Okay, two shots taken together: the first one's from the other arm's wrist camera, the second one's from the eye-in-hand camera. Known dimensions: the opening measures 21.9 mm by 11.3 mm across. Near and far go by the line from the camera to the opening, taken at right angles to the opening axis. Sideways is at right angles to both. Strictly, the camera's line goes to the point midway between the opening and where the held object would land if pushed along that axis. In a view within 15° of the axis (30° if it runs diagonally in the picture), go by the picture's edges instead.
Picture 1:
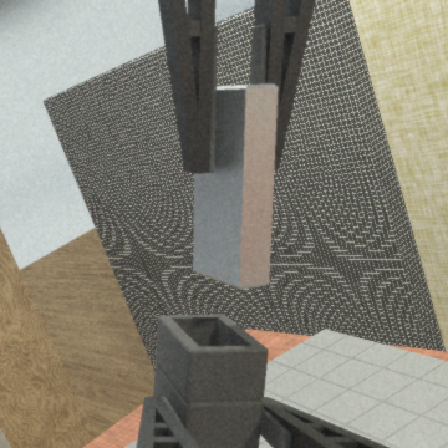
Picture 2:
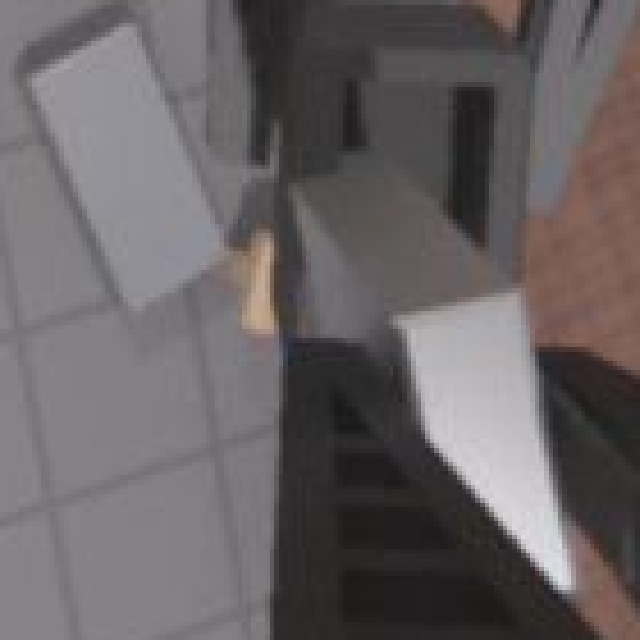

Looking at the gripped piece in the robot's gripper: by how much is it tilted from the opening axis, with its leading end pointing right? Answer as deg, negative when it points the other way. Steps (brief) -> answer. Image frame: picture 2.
Leading end at (365, 289)
30 mm back along its center line: (450, 406)
If it were straight, that would be at (417, 418)
The difference has a component of 34.9 px right
At about 16.7 px/mm, that's 34.9 / 16.7 = 2.1 mm
Its rear end leans asin(2.1 / 30) = 4° that way, so its leading end points left
Final answer: -4
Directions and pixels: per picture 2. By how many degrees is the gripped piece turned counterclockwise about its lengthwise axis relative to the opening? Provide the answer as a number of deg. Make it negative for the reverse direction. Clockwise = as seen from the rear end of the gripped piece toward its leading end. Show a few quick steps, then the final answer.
Across its leading end, its midline runs from (323, 299) to (407, 280)
Matched to the opening, that would run from (322, 288) to (407, 291)
So it's rolled about 15° counterclockwise
Final answer: 15
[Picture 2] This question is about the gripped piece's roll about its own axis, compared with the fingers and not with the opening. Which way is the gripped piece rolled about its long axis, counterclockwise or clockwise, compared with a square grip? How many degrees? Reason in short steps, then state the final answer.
Across its leading end, its midline runs from (323, 299) to (407, 280)
Square in the fingers, that would run from (322, 288) to (407, 291)
So it's rolled about 15° counterclockwise
Final answer: 15 degrees counterclockwise
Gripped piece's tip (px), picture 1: (229, 279)
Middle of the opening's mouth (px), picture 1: (209, 330)
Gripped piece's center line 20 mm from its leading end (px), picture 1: (231, 188)
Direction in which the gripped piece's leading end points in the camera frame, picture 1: [0.05, 0.95, 0.30]
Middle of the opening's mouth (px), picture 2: (411, 224)
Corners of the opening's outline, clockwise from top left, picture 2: (345, 79), (497, 85), (476, 367), (328, 359)
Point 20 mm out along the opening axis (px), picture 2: (447, 292)
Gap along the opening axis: 11.2 mm
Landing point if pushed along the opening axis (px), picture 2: (349, 251)
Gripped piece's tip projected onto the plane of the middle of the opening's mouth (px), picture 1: (225, 327)
